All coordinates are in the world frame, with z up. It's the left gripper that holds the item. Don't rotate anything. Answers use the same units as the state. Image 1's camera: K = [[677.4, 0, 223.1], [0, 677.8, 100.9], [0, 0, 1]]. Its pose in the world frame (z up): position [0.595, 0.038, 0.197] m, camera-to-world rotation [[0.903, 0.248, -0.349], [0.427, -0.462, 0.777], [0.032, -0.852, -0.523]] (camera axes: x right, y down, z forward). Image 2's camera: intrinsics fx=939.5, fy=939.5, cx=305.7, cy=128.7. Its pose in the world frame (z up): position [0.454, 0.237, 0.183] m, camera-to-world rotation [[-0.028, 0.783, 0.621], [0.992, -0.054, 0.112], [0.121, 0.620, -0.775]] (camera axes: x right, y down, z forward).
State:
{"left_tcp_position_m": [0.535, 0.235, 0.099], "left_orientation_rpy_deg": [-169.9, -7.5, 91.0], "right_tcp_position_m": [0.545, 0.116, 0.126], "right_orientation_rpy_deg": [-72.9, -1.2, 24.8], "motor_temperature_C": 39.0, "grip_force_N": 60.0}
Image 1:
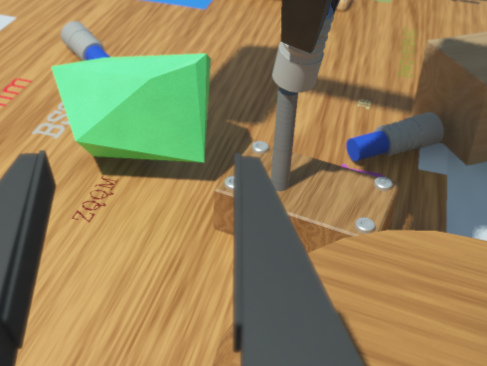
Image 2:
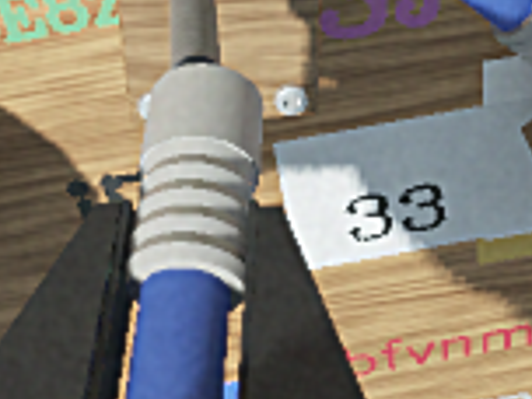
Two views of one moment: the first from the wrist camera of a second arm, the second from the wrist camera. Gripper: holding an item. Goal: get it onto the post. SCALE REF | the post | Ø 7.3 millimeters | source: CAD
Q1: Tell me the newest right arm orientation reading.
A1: [-72.9, -1.2, 24.8]
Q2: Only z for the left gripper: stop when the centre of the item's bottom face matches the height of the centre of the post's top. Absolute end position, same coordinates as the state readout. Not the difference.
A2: [0.535, 0.235, 0.094]
